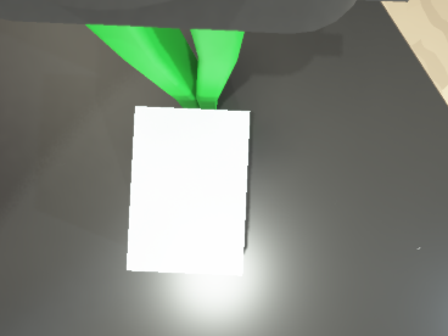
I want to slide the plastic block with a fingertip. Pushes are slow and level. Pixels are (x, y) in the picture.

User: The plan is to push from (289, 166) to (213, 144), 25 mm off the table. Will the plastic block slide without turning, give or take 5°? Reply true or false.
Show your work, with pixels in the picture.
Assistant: In the picture, it goes mostly left.
The center of mass is at (194, 192).
The push's line passes above the center of mass.
Pushing left, above the center of mass, turns it counterclockwise.
Answer: false
